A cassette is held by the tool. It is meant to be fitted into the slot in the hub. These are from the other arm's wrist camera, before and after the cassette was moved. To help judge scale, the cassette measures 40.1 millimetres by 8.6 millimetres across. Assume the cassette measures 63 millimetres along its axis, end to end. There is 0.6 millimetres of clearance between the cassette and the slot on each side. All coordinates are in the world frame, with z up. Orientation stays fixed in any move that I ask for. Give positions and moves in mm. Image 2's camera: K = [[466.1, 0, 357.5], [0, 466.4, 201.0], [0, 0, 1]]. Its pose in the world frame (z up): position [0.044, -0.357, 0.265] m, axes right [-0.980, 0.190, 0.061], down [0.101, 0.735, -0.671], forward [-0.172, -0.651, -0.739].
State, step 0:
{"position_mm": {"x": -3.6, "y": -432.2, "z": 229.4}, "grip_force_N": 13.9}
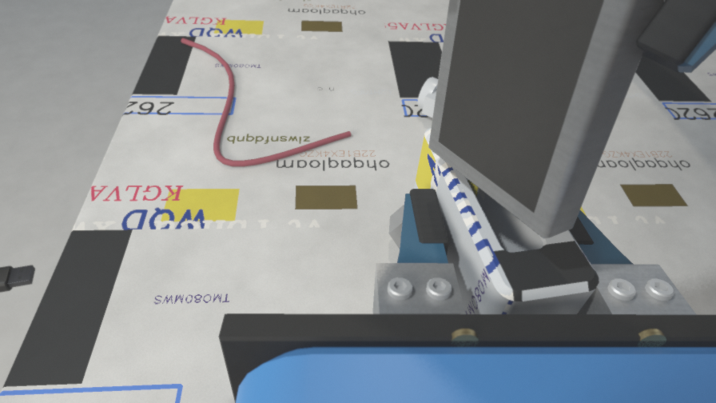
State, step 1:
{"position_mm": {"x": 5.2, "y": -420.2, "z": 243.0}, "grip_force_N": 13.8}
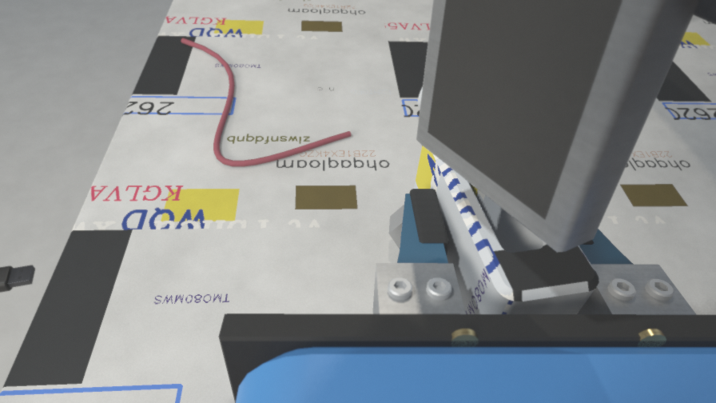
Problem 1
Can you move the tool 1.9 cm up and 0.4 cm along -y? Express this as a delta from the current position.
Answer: {"x": 0.0, "y": -4.0, "z": 19.0}
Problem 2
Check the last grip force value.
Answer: 13.8 N
